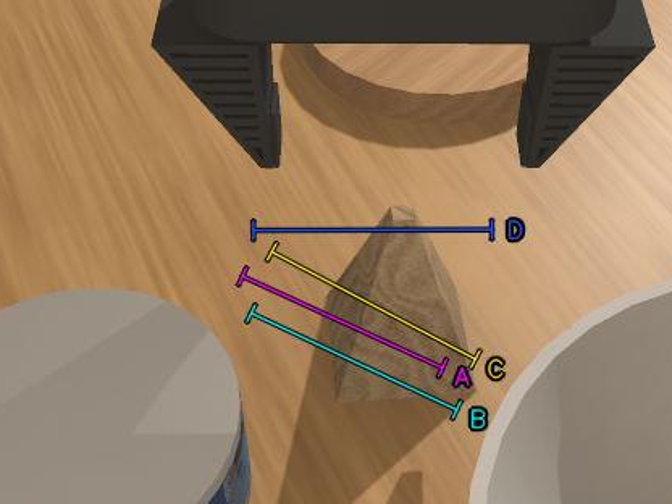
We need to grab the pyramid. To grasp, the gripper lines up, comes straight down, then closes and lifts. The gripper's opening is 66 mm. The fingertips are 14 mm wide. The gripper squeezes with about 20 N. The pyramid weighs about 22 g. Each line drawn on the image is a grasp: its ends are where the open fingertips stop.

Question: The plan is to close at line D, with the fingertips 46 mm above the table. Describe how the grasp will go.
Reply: It's held firmly, and lifts cleanly.
